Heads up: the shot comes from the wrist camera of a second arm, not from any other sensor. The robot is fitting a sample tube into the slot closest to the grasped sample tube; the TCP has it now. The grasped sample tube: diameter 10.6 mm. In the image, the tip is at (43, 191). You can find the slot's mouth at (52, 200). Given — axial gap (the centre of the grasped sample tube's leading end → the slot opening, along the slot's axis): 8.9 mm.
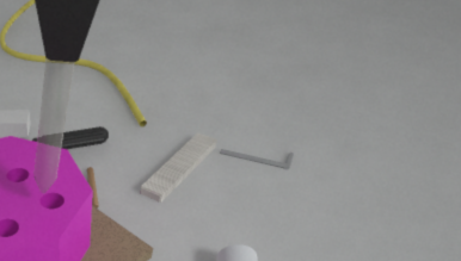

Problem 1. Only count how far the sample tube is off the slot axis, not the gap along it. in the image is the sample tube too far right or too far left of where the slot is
too far left
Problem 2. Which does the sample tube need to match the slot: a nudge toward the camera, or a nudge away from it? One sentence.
It needs a nudge away from the camera.
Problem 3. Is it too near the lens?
Yes
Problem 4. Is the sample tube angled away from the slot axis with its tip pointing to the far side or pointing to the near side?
far side
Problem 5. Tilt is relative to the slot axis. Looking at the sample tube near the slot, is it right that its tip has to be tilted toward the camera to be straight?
Yes
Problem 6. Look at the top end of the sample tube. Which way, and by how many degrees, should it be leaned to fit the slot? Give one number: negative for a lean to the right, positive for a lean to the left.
+8.3°
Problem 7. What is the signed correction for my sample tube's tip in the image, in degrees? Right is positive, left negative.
8.3°
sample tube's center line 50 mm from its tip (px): (55, 96)
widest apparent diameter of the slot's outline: 25 px
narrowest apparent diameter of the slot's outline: 16 px
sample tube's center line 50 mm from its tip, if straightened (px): (36, 93)
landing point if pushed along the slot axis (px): (44, 205)
